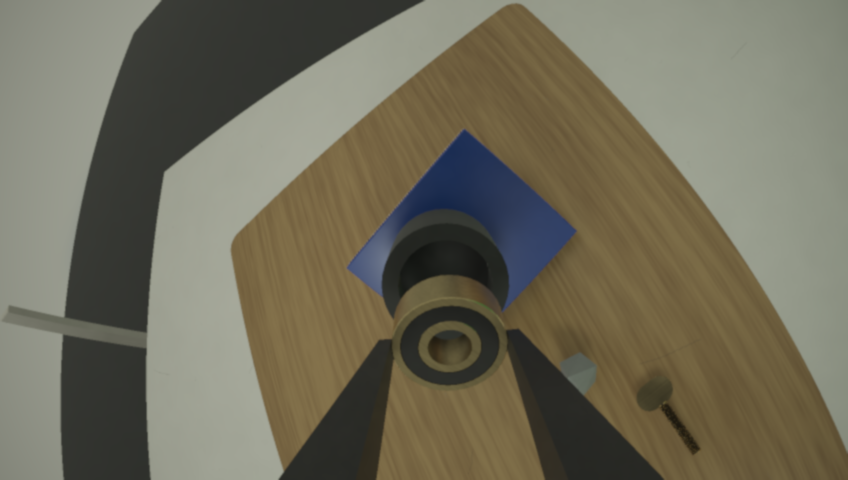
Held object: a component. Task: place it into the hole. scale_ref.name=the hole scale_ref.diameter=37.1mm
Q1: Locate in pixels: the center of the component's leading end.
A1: [448, 323]
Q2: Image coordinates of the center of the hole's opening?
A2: [445, 286]
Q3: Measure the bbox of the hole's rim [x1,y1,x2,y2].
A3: [398, 240, 492, 329]
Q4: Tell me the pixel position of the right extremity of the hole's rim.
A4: [492, 282]
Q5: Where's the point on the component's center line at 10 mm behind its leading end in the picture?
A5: [449, 340]
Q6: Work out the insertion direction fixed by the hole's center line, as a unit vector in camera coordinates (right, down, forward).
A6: [0.02, -0.22, 0.98]
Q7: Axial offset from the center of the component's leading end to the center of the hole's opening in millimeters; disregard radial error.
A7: 26.6 mm
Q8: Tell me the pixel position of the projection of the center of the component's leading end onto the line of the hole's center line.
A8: [447, 311]
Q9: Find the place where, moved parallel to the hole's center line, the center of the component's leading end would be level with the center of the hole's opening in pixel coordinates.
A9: [446, 296]
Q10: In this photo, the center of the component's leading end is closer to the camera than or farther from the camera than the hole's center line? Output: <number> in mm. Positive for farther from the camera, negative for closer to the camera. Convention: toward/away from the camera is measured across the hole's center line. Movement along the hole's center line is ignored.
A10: 4.1
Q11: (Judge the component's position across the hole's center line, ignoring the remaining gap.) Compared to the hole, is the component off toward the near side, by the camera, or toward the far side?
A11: Toward the far side, 4.1 mm.
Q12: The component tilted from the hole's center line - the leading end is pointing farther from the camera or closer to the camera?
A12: closer
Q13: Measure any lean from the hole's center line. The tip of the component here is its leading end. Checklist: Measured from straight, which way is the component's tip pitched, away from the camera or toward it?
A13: The tip is pitched 10° toward the camera.
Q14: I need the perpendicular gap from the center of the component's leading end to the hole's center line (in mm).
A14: 4.1 mm
